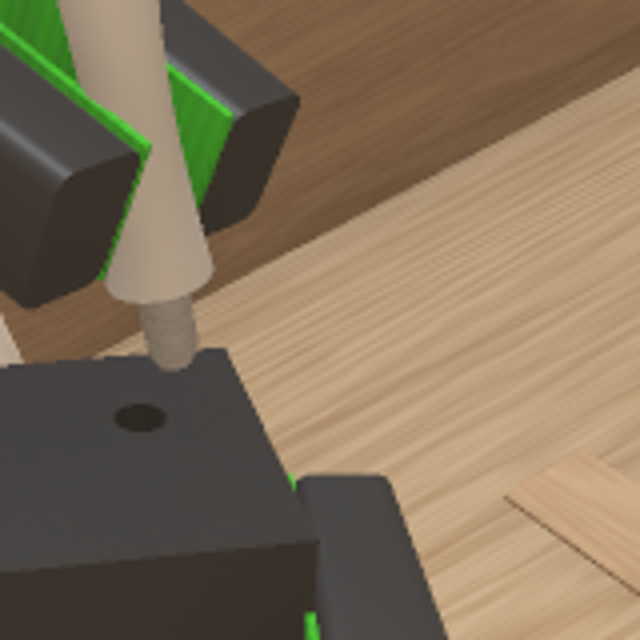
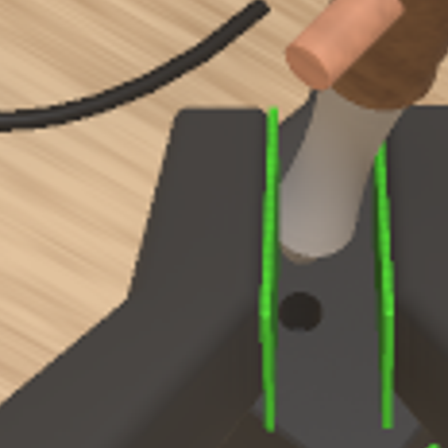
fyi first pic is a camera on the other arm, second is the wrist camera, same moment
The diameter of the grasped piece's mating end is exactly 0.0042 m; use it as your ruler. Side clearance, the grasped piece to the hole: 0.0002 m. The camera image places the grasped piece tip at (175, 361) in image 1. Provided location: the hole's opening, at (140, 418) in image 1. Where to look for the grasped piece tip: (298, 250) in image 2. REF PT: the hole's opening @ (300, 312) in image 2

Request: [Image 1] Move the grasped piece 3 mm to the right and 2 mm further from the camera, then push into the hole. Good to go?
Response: Not yet. That move goes the wrong way. Swing the grasped piece's back end 10° to the right and 2° further from the camera, pivoting on its leading end. Shift the grasped piece 3 mm to the left and 2 mm further from the camera. Then push it straight in.
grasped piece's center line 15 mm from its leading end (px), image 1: (143, 190)
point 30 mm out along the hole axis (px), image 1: (143, 63)
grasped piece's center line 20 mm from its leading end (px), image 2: (337, 155)
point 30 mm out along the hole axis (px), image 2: (309, 139)
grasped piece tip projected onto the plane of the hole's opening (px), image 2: (297, 283)
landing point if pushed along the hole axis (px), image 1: (174, 430)
